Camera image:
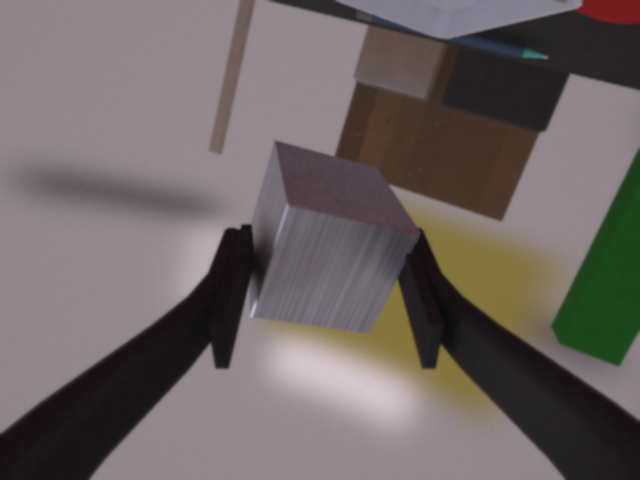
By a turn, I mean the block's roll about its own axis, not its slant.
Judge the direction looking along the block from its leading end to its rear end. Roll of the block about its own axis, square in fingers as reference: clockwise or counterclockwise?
Counterclockwise
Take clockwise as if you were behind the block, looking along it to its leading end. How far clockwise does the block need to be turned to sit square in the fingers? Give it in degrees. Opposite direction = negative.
-18.7
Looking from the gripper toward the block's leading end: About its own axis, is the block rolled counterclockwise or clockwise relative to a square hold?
Clockwise
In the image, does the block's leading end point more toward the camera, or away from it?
Away
